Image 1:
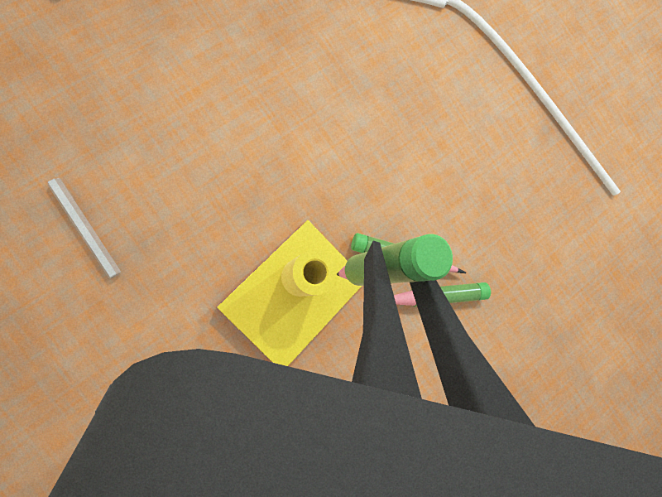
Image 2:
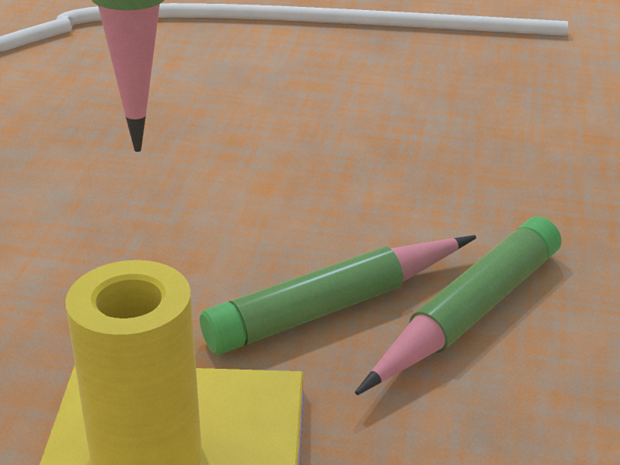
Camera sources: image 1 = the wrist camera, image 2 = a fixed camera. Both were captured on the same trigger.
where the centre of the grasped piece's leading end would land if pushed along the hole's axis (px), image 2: [151, 296]
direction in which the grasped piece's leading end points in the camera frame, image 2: [-0.04, 0.84, 0.54]

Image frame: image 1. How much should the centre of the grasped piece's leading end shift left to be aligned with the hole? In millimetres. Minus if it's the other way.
4
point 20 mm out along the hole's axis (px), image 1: [322, 269]
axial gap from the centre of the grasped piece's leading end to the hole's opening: 38 mm

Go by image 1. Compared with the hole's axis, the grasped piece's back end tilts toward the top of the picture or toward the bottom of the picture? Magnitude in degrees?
down, 1 degree
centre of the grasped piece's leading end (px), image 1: [337, 274]
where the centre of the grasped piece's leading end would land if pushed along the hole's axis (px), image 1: [321, 278]
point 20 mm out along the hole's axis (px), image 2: [120, 222]

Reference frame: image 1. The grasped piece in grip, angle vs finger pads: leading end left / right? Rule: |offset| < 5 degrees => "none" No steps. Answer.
none
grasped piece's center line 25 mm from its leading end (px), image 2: [131, 37]
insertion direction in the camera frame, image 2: [-0.01, 0.83, 0.55]

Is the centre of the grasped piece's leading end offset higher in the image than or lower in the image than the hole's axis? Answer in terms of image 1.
lower
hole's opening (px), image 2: [128, 295]
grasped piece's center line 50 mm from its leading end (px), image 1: [373, 267]
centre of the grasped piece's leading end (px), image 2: [137, 150]
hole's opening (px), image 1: [315, 272]

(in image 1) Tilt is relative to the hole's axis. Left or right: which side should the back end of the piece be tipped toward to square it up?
Left
